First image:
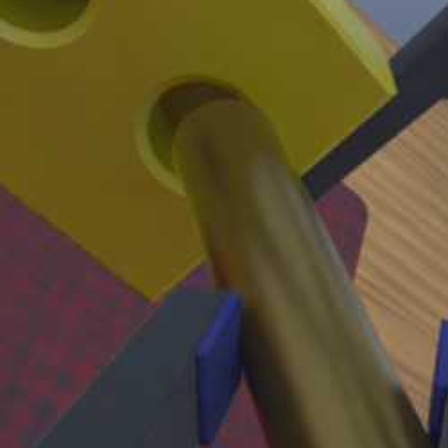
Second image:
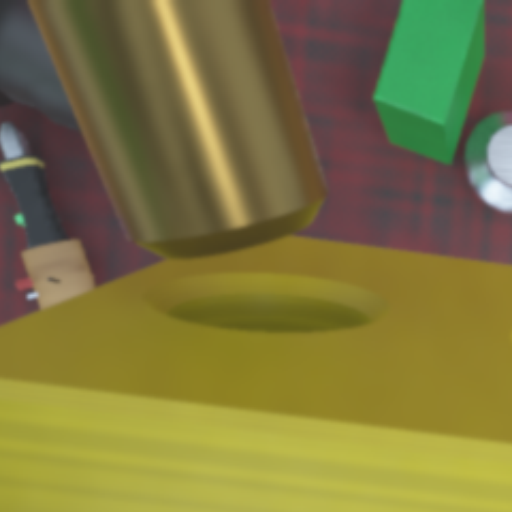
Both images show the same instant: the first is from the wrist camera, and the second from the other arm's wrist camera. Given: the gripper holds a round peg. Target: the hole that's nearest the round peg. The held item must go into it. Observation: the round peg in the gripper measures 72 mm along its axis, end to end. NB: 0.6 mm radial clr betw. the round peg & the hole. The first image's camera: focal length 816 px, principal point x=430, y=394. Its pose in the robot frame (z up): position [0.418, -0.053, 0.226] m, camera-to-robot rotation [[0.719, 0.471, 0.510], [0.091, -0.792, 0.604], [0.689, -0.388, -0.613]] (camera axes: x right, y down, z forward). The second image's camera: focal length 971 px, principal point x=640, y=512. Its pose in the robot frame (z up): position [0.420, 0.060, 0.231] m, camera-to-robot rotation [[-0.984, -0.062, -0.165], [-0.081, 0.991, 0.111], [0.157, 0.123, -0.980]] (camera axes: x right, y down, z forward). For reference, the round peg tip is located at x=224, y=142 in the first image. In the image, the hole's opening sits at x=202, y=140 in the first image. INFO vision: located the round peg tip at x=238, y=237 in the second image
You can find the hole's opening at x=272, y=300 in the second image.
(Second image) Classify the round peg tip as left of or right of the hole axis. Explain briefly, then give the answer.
Tip at x=238, y=237, hole at x=272, y=300
Gap along the axis ≈ 6.1 mm
Pushed straight in, it lands at x=241, y=309
Its miss has a component of 30.7 px left
Scale that way ≈ 12.27 px/mm
Offset = 30.7 / 12.27 = 2.5 mm
=> Left
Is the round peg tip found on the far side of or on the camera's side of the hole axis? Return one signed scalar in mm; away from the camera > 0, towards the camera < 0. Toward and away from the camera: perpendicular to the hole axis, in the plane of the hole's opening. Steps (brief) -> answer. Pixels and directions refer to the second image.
The second image: tip at x=238, y=237, hole at x=272, y=300
The first image: tip at x=224, y=142, hole at x=202, y=140
Let g be the gap along the axis, d the offset away from the second image's camera, and s the offset to the right in the second image
s ≈ -2.5 mm
In the second image it looks 5.0 mm out along the axis: 0.97 g + 0.25 d = 5.0
In the first image it looks -0.5 mm out along the axis: 0.38 g + 0.91 d - 0.17 s = -0.5
Solving: g = 6.1 mm, d = -3.6 mm
=> -3.6
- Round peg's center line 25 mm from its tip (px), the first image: x=264, y=240
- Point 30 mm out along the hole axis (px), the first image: x=184, y=229
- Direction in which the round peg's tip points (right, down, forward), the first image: [-0.37, -0.71, 0.60]
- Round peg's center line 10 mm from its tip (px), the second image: x=192, y=109
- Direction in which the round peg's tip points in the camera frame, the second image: [0.16, 0.86, 0.49]
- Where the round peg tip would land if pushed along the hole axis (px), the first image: x=226, y=127
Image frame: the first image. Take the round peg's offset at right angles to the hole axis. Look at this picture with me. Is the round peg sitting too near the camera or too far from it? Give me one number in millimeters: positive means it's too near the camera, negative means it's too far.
+3.0 mm
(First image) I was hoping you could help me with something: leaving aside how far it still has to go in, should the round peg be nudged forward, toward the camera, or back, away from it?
back
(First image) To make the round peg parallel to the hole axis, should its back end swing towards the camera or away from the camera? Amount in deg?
5° towards
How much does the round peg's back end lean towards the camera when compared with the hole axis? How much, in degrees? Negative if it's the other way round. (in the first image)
-5
